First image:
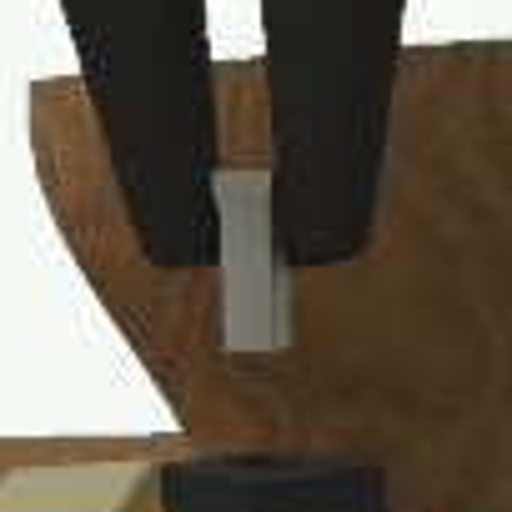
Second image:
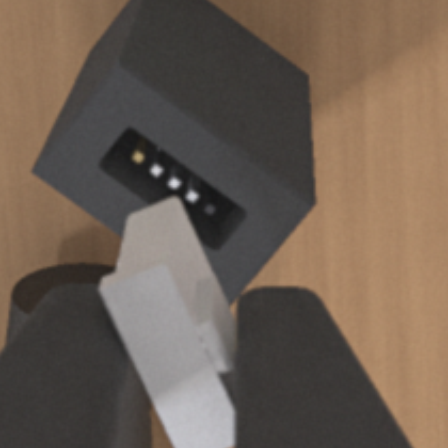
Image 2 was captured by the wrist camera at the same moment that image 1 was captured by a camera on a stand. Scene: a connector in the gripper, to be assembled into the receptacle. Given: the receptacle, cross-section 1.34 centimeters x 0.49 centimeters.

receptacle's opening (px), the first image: [268, 463]
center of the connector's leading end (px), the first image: [258, 350]
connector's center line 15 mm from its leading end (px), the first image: [251, 183]
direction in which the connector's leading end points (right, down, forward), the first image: [0.04, 0.99, 0.11]
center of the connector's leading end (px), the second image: [184, 274]
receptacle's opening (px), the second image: [173, 189]
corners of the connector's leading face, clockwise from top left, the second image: [126, 215], [177, 194], [241, 333], [190, 353]
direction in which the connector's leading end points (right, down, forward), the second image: [0.01, -0.19, 0.98]
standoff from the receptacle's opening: 11 mm
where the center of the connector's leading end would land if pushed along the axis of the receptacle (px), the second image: [192, 223]
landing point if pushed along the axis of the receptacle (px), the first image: [267, 467]

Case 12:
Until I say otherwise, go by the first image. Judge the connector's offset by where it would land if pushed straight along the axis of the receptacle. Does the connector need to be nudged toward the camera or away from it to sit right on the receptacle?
Away from it

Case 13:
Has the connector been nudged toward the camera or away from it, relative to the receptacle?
Toward it

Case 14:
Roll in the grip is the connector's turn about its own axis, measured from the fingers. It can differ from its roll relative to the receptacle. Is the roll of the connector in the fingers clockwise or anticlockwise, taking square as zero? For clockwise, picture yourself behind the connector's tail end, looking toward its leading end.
anticlockwise

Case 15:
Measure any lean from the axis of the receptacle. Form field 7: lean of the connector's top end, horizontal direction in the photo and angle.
Right, 2°

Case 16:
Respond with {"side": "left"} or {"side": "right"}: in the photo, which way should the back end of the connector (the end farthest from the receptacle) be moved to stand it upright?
{"side": "left"}

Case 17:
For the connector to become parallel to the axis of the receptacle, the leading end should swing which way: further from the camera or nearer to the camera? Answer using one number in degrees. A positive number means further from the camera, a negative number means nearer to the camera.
1

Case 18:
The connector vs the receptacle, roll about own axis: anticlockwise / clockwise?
clockwise

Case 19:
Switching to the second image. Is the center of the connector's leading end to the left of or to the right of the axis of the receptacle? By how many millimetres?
right, 2 mm
